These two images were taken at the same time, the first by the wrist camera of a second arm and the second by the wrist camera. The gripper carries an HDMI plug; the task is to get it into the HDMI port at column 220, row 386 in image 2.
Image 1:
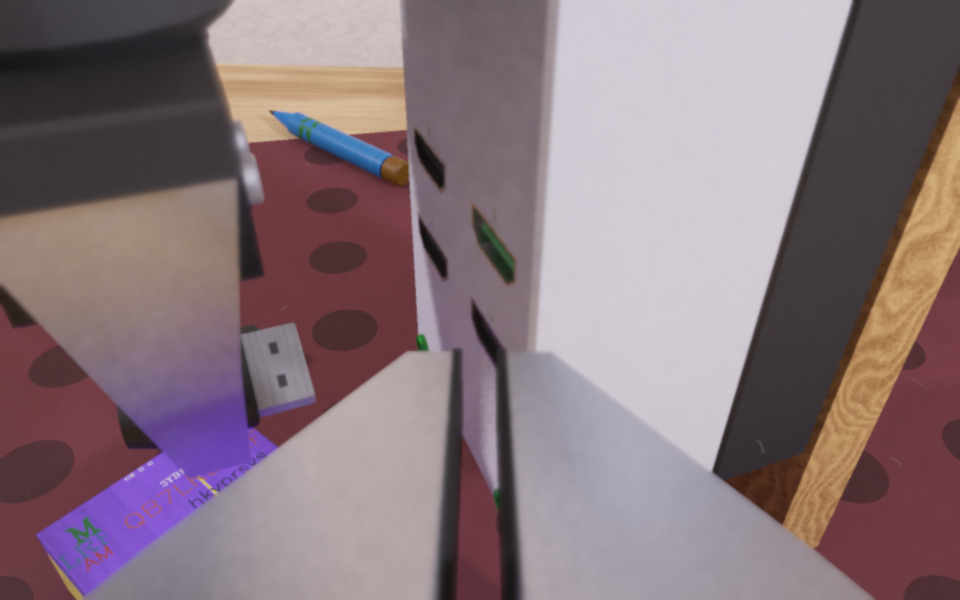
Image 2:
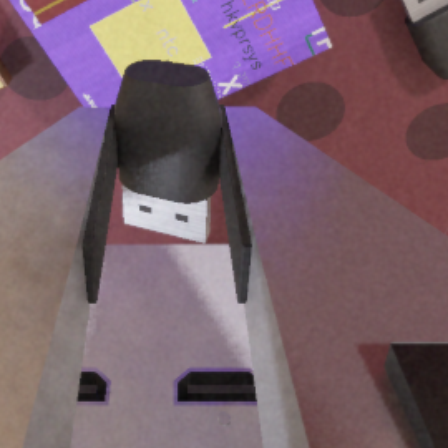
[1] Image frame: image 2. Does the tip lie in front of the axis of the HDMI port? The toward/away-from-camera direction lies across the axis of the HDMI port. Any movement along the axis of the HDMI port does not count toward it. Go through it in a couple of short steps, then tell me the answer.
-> Image 2: tip at [168, 224], HDMI port at [220, 386]
Image 1: tip at [305, 364], HDMI port at [432, 250]
Let g be the gap along the axis, d the offset away from image 2's camera, and s the offset to the right in image 2
s ≈ -9.6 mm
In image 2 it looks 21.7 mm out along the axis: 0.55 g + 0.83 d + 0.07 s = 21.7
In image 1 it looks 24.3 mm out along the axis: 0.97 g + 0.16 d + 0.19 s = 24.3
Solving: g = 25.2 mm, d = 10.2 mm
So: no
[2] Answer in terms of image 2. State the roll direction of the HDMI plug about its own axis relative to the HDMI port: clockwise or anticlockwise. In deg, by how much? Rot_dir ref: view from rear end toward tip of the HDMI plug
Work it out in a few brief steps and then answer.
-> Across its tip, its midline runs from [129, 215] to [209, 234]
Matched to the HDMI port, that would run from [126, 225] to [210, 224]
So it's rolled about 20° clockwise
So: clockwise, 20 degrees
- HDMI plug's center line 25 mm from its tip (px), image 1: [143, 404]
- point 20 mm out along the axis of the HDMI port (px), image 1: [318, 274]
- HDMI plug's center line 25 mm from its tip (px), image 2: [167, 91]
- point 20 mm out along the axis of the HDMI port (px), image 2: [226, 302]
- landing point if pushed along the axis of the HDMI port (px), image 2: [168, 329]
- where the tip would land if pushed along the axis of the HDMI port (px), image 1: [451, 328]
